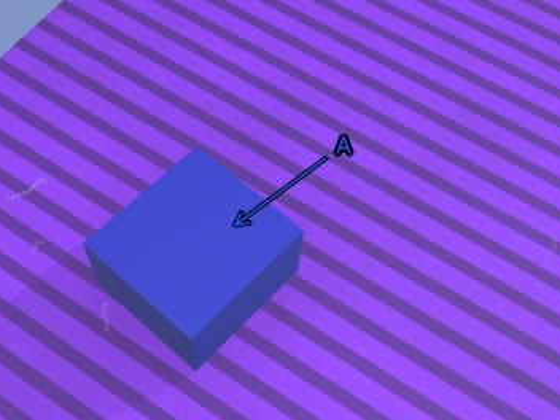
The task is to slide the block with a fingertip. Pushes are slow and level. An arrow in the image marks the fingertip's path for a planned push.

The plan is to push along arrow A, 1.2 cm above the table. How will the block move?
It slides along with almost no turn.
